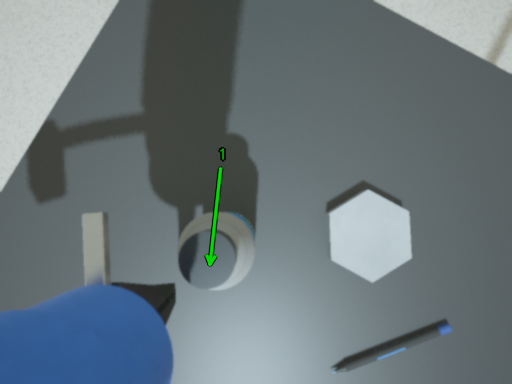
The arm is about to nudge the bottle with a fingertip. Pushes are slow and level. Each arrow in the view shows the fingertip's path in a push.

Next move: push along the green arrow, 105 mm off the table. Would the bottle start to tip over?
Yes
